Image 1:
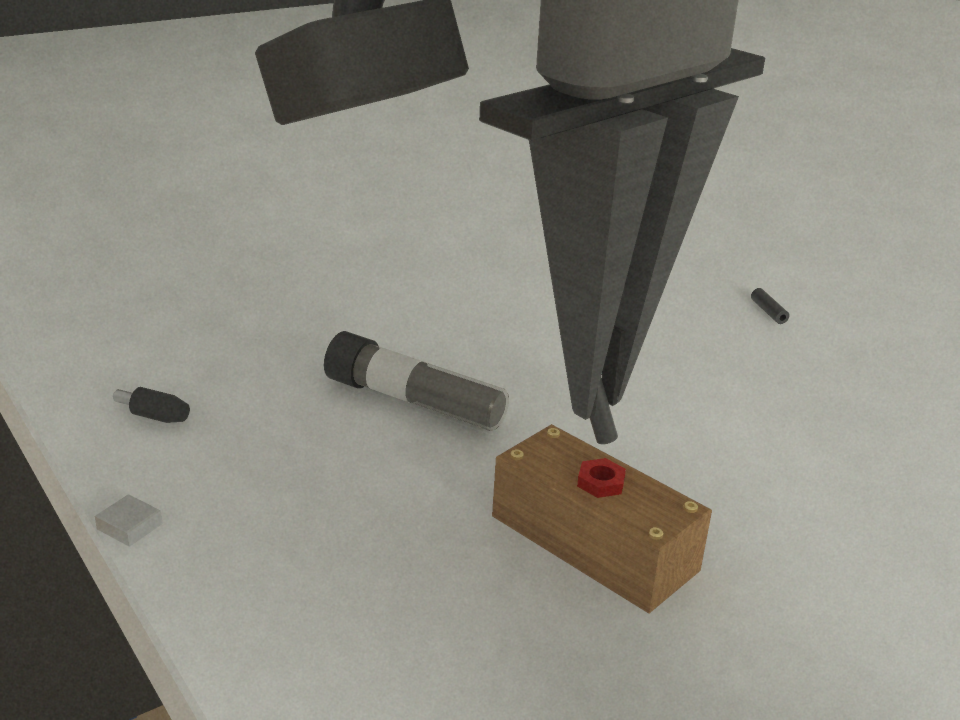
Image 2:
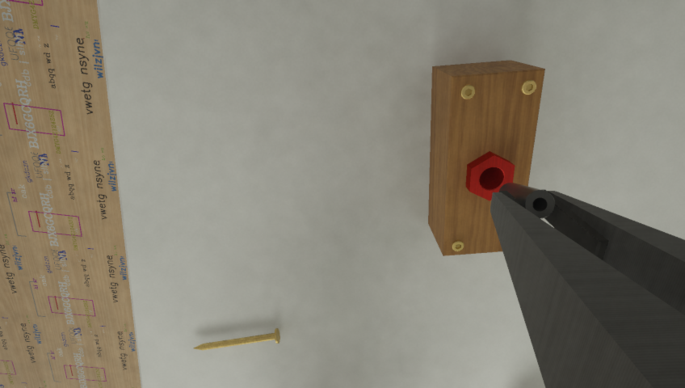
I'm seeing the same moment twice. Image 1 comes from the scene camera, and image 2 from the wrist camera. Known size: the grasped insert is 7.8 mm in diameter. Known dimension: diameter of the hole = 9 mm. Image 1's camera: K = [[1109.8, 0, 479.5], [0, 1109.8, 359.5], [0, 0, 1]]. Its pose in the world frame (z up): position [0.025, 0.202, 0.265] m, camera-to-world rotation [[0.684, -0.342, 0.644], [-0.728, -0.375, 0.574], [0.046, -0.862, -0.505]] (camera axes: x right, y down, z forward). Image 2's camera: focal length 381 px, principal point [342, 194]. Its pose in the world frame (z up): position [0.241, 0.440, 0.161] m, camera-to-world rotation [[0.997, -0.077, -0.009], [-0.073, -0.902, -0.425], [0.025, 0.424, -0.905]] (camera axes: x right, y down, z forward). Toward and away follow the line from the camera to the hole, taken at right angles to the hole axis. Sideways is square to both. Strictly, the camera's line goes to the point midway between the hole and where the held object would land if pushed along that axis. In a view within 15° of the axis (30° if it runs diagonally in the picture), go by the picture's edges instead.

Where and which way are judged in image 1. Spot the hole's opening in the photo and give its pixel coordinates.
[602, 472]
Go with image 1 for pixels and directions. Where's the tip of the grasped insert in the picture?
[607, 438]
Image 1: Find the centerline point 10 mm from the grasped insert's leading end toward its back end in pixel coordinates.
[599, 413]
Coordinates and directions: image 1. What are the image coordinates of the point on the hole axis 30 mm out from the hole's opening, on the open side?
[611, 401]
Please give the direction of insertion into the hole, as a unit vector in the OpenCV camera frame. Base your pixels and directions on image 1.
[-0.05, 0.86, 0.51]
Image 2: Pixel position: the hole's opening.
[491, 178]
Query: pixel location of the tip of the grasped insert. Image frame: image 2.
[510, 194]
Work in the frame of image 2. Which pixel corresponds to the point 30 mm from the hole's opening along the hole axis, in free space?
[530, 217]
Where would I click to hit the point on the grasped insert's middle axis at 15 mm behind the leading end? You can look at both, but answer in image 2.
[525, 199]
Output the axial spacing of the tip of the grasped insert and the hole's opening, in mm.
14.0
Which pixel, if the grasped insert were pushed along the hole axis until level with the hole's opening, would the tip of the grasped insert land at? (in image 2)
[494, 177]
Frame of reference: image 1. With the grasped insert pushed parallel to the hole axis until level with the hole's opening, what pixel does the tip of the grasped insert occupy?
[603, 471]
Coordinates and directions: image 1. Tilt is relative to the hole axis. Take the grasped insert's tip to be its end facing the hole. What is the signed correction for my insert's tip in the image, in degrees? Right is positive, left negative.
-21°
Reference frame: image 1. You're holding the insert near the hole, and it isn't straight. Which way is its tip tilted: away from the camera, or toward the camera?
toward
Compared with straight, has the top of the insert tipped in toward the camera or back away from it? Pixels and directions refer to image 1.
It has tipped 4 degrees back away from the camera.
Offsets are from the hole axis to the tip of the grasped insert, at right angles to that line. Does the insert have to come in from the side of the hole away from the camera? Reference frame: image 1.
Yes
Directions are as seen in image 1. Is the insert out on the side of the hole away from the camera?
Yes
